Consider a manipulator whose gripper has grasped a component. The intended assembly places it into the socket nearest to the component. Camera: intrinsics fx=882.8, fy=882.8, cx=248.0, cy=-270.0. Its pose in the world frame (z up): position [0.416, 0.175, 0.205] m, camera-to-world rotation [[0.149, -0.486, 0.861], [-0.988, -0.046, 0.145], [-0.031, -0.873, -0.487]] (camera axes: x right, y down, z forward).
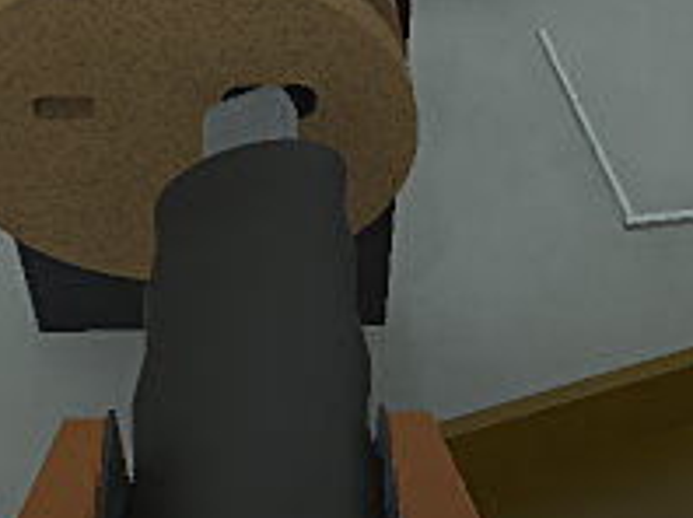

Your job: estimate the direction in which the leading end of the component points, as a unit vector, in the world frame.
[0.98, 0.15, -0.14]
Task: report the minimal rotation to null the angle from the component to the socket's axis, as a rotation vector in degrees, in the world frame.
[1, -8, 0]
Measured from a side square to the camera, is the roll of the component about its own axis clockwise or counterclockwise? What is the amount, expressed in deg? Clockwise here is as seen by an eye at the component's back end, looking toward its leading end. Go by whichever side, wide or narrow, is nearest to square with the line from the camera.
Counterclockwise, 26°
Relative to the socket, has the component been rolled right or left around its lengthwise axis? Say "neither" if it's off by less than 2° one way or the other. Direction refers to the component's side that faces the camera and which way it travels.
Left
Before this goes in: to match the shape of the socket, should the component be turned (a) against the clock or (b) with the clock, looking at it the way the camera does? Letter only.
b
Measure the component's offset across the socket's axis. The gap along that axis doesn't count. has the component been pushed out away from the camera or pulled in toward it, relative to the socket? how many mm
pulled in toward the camera, 2 mm
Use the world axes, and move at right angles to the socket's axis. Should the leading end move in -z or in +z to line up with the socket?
-z
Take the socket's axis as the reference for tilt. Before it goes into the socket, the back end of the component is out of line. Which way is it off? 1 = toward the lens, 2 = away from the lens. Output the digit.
1
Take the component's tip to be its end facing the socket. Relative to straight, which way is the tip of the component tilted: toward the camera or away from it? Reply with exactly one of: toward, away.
away
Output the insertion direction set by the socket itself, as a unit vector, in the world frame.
[0.99, 0.15, 0.00]
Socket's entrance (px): (269, 102)
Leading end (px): (249, 111)
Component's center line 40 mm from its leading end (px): (249, 426)
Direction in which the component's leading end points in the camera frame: [0.00, -0.36, 0.93]
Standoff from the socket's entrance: 3 mm
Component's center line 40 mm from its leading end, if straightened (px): (250, 457)
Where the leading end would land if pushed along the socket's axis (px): (249, 94)
